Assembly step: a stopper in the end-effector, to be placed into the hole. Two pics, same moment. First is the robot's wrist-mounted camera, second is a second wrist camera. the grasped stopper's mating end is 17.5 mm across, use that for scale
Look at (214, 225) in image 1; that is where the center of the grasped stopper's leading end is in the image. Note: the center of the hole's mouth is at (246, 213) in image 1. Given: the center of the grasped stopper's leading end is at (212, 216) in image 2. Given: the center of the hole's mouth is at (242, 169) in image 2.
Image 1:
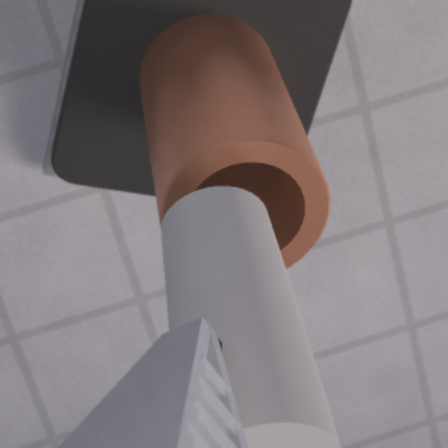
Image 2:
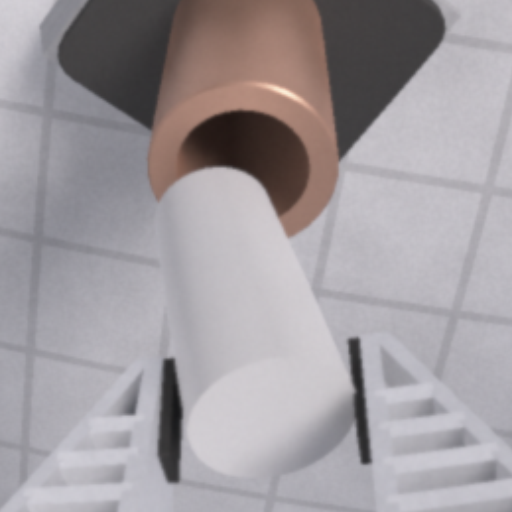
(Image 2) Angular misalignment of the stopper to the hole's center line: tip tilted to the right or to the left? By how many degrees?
left, 12°

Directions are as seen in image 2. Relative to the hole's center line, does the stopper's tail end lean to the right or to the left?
right
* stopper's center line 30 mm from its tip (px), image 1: (250, 404)
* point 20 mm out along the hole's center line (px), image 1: (269, 297)

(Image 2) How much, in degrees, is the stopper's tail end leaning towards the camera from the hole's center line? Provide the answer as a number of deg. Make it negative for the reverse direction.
-3

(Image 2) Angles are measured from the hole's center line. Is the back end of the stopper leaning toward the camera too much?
No
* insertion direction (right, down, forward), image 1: [-0.14, -0.44, 0.89]
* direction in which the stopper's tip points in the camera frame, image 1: [-0.15, -0.62, 0.77]

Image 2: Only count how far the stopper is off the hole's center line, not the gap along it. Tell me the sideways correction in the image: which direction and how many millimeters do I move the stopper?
Right, 3.7 mm
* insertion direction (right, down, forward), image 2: [0.02, -0.37, 0.93]
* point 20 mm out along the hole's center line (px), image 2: (240, 251)

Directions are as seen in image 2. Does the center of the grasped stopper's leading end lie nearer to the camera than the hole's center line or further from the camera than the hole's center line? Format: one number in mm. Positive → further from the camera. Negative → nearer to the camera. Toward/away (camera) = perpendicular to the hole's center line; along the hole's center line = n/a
4.6
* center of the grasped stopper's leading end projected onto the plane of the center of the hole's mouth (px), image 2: (214, 196)
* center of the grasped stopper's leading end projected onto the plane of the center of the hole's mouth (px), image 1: (210, 205)
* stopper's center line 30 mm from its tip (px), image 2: (257, 367)
